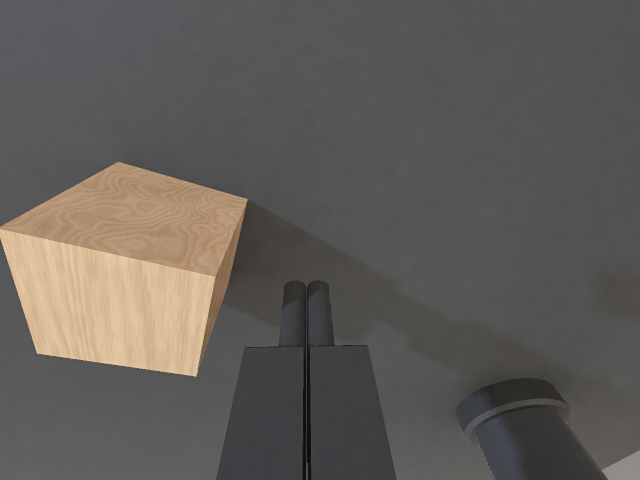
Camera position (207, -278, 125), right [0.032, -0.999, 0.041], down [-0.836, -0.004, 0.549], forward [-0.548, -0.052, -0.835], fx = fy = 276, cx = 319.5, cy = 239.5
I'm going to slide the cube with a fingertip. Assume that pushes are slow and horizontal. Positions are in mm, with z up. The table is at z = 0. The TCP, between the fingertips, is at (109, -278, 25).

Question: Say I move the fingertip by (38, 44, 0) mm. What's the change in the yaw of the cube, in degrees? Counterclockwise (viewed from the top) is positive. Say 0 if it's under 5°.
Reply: 32
